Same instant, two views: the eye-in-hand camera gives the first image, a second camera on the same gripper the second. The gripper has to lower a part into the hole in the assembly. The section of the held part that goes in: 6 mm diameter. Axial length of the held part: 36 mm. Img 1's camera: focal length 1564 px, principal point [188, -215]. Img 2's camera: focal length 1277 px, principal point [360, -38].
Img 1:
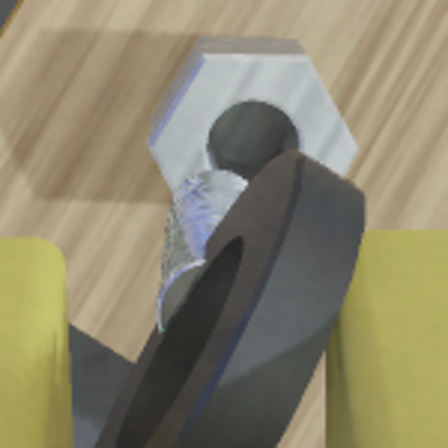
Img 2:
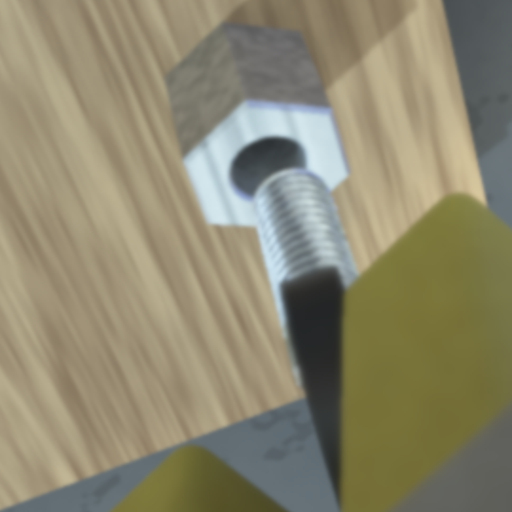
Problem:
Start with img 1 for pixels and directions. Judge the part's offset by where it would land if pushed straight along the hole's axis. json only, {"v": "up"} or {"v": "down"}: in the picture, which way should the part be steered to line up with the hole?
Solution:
{"v": "up"}

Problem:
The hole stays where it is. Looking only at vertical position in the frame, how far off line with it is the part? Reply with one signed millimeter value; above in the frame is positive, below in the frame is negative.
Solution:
-3 mm

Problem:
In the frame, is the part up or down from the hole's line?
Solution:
It's down from the line in the frame.

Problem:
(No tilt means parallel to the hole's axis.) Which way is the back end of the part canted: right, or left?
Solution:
It's canted left.

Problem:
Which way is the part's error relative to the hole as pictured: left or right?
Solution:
Left

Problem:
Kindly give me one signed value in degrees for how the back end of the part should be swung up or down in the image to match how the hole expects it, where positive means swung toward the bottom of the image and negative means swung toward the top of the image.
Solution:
-5°

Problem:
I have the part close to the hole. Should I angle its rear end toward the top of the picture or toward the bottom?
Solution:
Top

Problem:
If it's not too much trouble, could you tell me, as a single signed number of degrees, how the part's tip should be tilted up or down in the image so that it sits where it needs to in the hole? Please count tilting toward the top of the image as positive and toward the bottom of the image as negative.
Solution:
-5°
